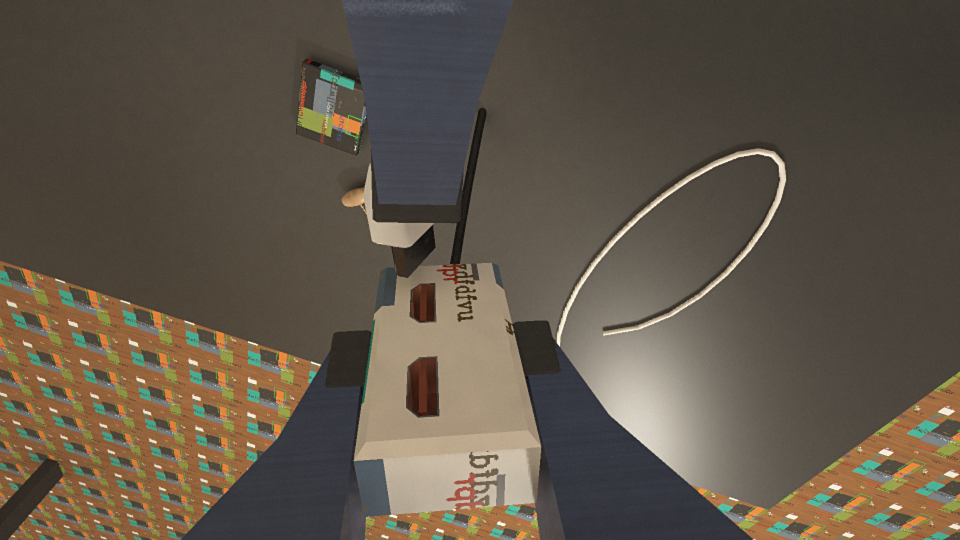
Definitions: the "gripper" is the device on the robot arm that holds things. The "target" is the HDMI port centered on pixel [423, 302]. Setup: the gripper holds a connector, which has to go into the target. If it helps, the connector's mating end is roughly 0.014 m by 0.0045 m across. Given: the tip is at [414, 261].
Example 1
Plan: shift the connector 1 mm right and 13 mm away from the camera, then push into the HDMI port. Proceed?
Not yet. That move goes the wrong way. Tilt the connector's tail end 3.4° right, pivoting on its tip. Twist it 27.7° counterclockwise, as seen from its tail end. Move the connector 1 mm right and 13 mm towards the camera. Then guide it straight in.

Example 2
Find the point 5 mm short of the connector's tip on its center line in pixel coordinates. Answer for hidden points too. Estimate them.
[411, 243]

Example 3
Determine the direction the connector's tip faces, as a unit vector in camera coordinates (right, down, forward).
[0.06, 0.84, 0.54]

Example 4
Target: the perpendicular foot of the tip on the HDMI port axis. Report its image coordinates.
[422, 290]

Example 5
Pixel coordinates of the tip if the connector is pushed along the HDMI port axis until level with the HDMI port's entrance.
[414, 272]

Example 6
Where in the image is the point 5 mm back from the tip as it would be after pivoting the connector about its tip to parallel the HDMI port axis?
[412, 242]

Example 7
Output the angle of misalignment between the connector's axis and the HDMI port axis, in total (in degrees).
3.7°
